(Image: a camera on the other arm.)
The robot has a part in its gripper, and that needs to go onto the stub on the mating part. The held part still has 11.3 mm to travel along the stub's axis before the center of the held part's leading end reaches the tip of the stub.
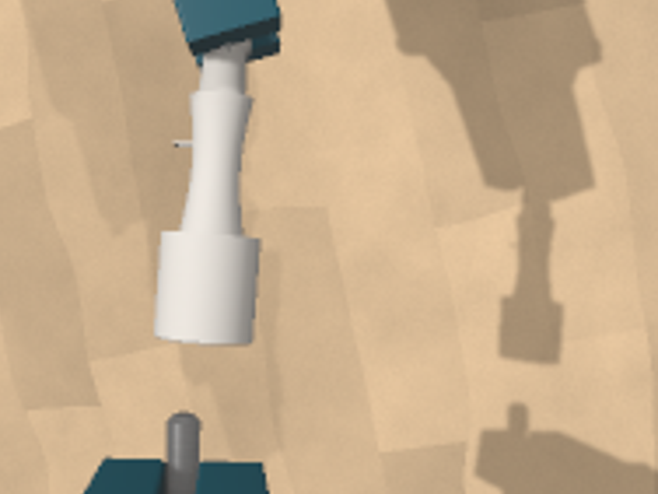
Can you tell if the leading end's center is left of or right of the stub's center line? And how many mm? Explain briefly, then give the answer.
Leading end at [203, 339], stub at [183, 414]
Gap along the axis ≈ 11.3 mm
Pushed straight on, it lands at [201, 414]
Its miss has a component of 18.0 px right
Scale that way ≈ 6.7 px/mm
Offset = 18.0 / 6.7 = 2.7 mm
Final answer: 2.7 mm right
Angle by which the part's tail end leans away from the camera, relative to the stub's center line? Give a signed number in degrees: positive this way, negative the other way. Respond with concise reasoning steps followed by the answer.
If it were straight, the part would be seen about 83° from end-on
It's seen about 84° from end-on
Its tail end leans 84 - 83 = 1° farther from the camera, so its leading end points closer to the camera
Final answer: 1
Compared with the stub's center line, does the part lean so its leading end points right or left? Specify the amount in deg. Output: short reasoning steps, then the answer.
Leading end at [203, 339]
30 mm back along its center line: [218, 136]
If it were straight, that would be at [207, 134]
The difference has a component of 11.6 px right
At about 6.86 px/mm, that's 11.6 / 6.86 = 1.7 mm
Its tail end leans asin(1.7 / 30) = 3° that way, so its leading end points left
Final answer: 3° left
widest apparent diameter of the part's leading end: 99 px
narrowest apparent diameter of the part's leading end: 10 px
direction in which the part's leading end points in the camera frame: [-0.08, 0.99, 0.12]
